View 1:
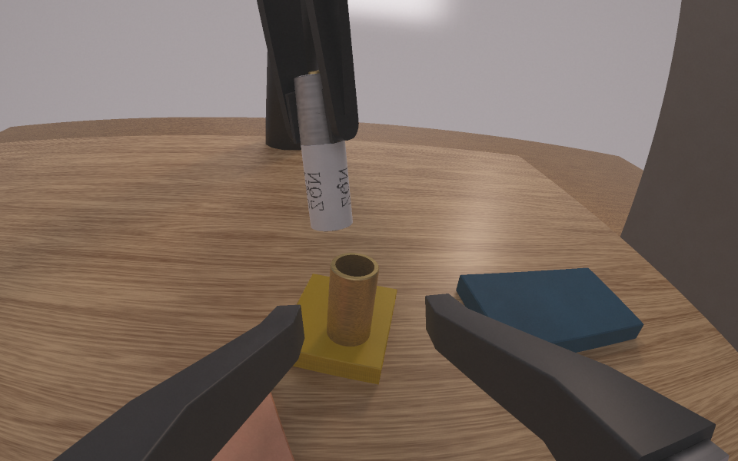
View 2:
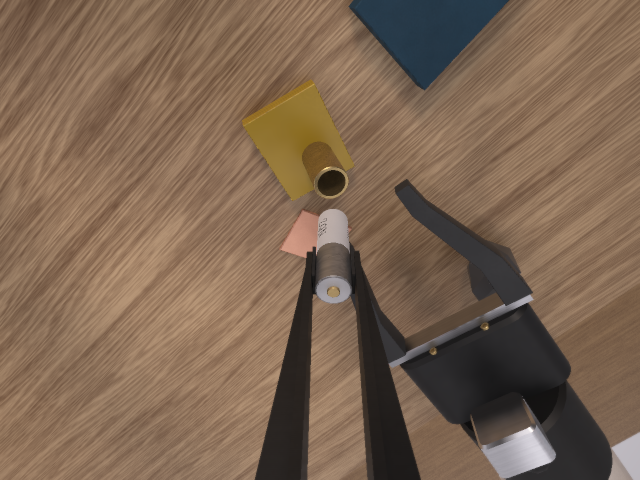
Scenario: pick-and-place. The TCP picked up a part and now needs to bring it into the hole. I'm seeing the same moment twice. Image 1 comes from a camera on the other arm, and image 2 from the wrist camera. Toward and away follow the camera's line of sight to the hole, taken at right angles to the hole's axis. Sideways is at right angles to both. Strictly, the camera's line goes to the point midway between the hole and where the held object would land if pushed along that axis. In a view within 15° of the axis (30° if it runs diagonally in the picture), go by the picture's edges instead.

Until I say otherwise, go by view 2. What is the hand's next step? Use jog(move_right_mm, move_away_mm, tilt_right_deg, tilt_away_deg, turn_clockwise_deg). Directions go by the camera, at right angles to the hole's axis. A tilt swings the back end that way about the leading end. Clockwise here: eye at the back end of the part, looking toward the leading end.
jog(7.7, -7.9, 12, 7, 0)
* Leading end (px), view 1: [332, 225]
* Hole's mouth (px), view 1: [354, 265]
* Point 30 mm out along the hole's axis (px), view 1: [362, 191]
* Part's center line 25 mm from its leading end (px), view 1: [323, 151]
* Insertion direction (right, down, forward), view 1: [-0.10, 0.88, 0.47]
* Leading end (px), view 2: [332, 221]
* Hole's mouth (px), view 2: [331, 183]
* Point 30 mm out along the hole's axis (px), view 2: [347, 213]
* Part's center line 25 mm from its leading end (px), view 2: [333, 251]
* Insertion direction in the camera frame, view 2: [-0.22, -0.57, 0.79]
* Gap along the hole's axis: 19 mm
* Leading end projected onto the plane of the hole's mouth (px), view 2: [324, 201]
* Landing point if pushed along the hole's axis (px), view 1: [329, 271]
